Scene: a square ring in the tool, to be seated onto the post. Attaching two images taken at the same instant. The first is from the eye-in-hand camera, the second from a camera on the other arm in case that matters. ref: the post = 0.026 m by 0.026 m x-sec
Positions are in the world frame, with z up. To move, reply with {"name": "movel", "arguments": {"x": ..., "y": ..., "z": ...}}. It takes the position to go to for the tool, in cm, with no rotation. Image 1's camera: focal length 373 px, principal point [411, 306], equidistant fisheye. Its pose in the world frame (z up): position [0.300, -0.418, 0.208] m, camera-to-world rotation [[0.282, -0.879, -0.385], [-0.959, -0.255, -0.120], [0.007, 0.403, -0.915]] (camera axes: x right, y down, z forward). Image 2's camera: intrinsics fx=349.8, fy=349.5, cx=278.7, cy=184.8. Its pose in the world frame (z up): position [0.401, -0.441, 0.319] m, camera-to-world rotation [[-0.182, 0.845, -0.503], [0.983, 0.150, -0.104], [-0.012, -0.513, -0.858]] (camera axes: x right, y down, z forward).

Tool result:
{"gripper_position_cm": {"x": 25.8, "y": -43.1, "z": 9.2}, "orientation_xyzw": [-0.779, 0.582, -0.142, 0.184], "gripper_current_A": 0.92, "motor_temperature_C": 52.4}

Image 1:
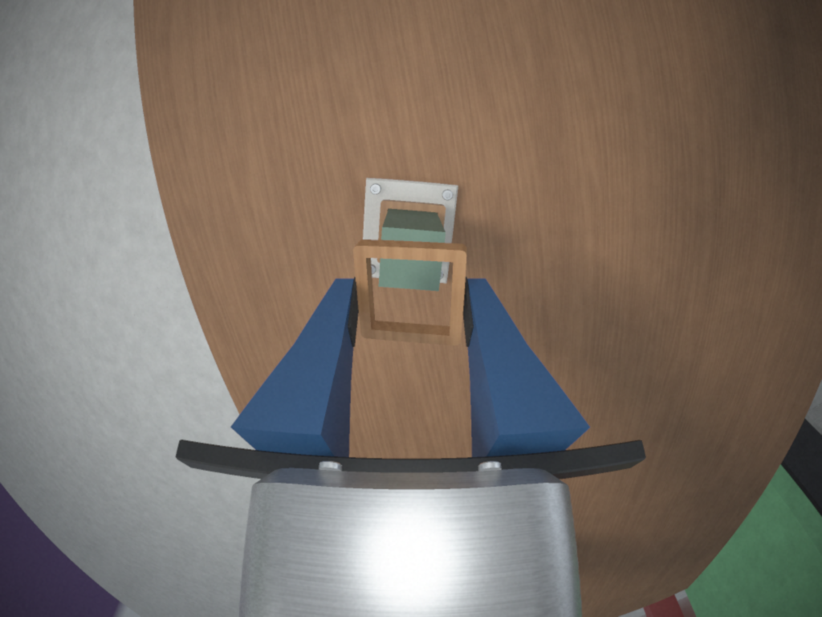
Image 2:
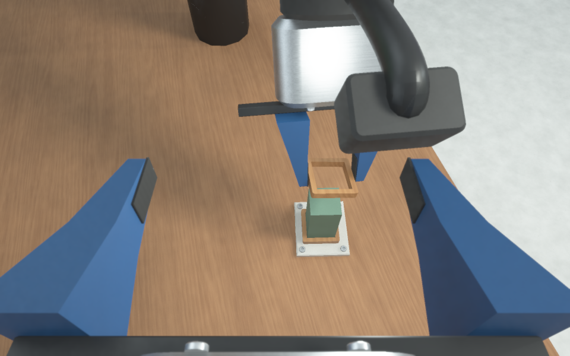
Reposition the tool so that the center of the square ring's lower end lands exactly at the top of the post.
{"name": "movel", "arguments": {"x": 25.8, "y": -43.1, "z": 5.8}}
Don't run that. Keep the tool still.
{"name": "movel", "arguments": {"x": 25.8, "y": -43.1, "z": 9.2}}
